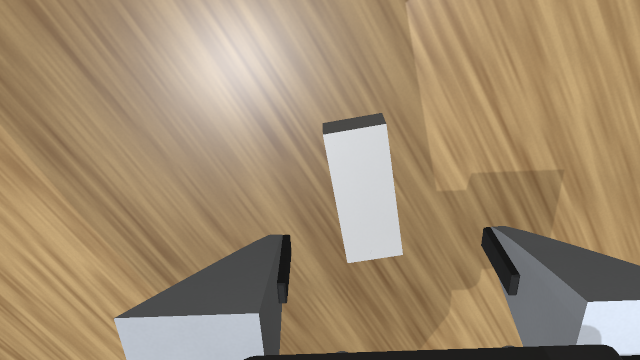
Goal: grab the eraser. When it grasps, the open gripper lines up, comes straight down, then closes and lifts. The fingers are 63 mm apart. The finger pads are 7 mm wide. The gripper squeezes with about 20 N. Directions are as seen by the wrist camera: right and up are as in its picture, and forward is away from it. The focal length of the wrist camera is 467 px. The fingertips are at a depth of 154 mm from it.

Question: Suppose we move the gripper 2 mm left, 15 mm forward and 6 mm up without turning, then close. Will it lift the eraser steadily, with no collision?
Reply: No

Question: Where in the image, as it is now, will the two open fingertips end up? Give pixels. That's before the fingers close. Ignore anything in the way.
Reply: (288, 221) and (461, 214)

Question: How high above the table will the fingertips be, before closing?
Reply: 14 mm
